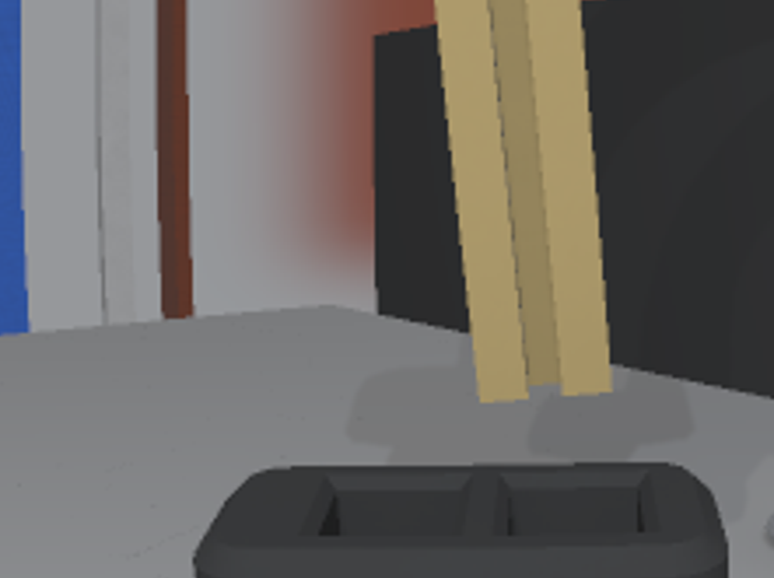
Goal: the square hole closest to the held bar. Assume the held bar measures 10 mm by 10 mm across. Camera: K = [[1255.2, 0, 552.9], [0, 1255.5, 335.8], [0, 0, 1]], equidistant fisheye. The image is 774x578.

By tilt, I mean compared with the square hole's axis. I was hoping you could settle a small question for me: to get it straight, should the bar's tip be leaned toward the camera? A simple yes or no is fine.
Yes
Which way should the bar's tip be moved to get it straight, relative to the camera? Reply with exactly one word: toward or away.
toward
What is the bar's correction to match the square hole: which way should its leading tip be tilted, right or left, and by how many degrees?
Left, 4 degrees
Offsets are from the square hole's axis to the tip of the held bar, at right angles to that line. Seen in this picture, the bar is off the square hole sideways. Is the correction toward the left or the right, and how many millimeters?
Toward the right, 2.1 mm
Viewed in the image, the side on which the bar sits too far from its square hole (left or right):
Left
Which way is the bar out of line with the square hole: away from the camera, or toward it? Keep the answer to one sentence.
It is out of line away from the camera.
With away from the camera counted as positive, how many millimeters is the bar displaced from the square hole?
4.4 mm
